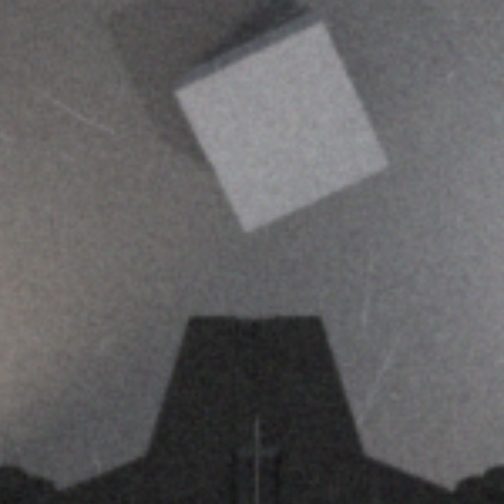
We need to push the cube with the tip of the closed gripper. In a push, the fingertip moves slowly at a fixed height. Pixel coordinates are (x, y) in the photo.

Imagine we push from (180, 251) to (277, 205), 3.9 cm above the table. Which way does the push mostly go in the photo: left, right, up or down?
right

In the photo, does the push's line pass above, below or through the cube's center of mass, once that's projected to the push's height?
Below it

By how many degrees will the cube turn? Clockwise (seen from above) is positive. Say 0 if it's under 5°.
-27
